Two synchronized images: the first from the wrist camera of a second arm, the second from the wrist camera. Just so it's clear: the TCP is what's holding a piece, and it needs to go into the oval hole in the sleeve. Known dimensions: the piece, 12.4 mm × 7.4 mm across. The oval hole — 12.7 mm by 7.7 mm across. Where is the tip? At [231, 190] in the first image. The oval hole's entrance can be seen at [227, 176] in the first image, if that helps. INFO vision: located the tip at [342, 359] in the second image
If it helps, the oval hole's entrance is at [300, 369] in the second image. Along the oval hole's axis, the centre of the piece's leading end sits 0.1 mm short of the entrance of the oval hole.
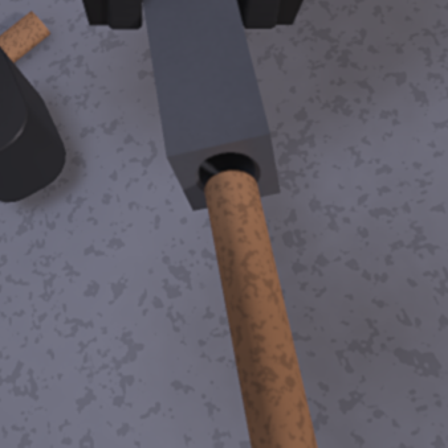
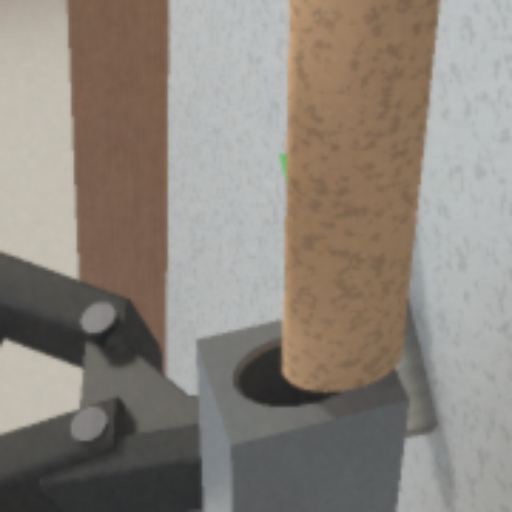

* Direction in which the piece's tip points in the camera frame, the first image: [-0.10, -0.86, 0.51]
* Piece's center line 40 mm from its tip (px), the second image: [362, 47]
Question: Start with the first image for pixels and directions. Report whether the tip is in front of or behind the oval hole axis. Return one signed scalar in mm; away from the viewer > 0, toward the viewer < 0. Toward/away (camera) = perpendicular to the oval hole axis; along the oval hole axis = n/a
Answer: 4
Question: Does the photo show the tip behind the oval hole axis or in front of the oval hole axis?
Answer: Behind
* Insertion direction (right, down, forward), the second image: [0.00, 0.76, 0.65]
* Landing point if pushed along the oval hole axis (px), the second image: [342, 360]
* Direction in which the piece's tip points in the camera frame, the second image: [0.00, 0.76, 0.65]
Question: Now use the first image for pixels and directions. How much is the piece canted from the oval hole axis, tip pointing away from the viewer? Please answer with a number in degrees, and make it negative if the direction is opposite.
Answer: 0
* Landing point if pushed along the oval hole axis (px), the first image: [231, 189]
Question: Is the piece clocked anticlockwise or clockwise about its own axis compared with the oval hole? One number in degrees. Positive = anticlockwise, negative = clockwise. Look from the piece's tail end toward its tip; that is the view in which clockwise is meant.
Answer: 0
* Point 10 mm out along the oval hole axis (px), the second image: [302, 303]
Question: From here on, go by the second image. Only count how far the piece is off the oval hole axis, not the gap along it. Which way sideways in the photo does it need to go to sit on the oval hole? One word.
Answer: left
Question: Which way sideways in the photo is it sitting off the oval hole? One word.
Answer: right
